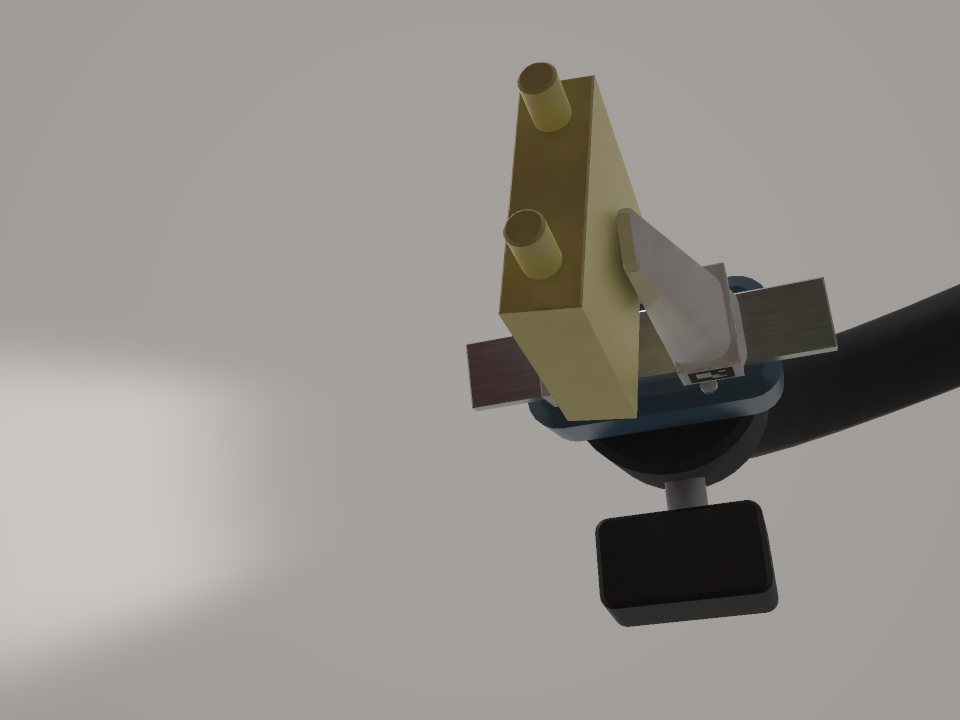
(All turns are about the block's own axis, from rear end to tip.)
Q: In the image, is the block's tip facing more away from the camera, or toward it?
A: toward
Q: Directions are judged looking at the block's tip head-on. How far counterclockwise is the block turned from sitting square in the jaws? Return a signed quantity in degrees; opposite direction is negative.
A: -7
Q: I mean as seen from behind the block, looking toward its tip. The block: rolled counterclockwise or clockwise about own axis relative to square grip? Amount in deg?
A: counterclockwise, 7°
